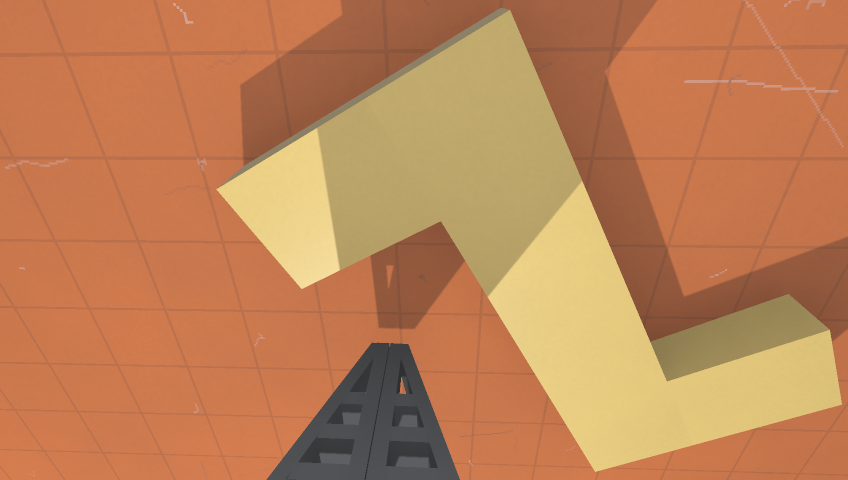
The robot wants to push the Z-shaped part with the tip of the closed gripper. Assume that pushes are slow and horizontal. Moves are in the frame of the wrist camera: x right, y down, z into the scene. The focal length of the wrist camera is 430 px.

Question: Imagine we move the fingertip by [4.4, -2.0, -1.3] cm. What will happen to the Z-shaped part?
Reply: It slides along with almost no turn.
